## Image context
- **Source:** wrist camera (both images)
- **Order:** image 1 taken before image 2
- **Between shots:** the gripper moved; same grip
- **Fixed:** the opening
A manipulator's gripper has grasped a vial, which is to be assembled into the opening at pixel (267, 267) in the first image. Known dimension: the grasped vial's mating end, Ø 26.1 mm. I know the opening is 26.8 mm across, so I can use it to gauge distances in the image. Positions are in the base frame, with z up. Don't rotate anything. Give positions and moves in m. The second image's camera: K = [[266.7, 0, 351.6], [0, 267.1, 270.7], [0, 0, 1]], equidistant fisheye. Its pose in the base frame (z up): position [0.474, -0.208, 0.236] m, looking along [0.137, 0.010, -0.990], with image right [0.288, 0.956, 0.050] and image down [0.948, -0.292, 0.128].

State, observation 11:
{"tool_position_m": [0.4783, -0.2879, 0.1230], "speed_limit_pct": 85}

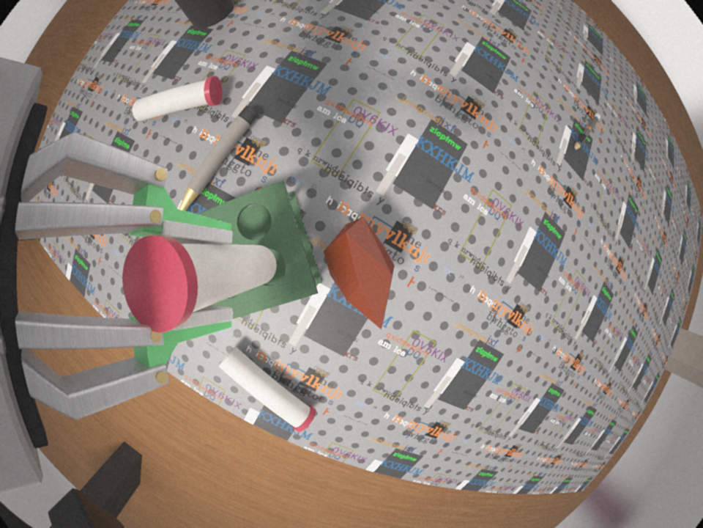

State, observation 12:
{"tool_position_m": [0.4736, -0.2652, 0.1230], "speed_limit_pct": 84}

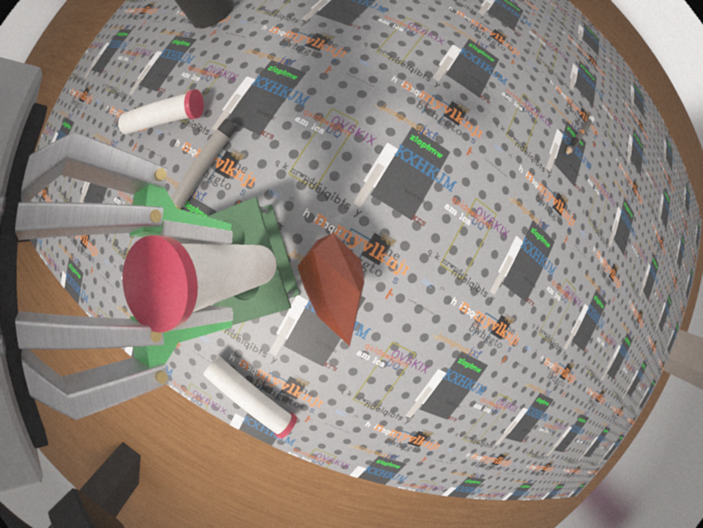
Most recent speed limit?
84%
